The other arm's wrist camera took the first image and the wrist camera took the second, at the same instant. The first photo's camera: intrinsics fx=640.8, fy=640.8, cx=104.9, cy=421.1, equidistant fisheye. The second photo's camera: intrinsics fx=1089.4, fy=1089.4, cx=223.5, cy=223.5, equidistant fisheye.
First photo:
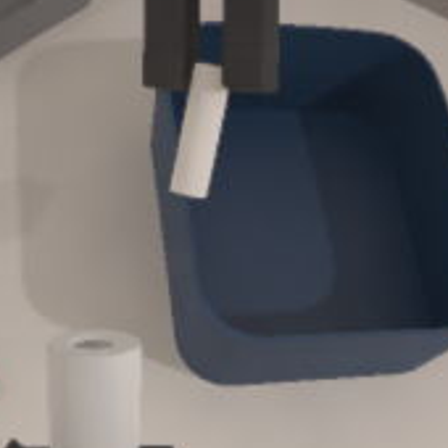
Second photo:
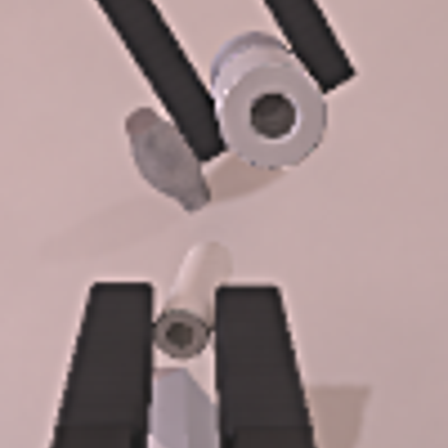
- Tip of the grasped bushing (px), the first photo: (187, 193)
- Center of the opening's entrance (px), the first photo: (93, 341)
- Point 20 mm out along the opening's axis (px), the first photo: (93, 243)
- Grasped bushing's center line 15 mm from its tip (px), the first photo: (202, 123)
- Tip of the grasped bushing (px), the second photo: (209, 263)
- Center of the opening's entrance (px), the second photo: (273, 117)
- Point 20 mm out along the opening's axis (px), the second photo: (285, 142)
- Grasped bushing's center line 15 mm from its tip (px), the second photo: (194, 300)
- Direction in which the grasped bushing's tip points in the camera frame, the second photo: [0.13, -0.32, 0.94]
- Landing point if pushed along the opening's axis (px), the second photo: (203, 209)
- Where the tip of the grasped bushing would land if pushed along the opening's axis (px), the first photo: (183, 330)
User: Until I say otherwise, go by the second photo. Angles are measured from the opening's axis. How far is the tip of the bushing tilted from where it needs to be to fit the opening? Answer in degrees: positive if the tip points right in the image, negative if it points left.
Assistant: +10°
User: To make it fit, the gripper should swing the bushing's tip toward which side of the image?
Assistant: Left
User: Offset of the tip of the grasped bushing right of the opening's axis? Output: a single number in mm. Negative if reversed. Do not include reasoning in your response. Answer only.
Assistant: -12.6
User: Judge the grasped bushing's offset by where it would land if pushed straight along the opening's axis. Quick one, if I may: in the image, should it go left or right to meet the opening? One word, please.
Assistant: right
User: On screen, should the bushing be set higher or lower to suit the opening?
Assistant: higher
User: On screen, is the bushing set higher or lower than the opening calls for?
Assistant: lower
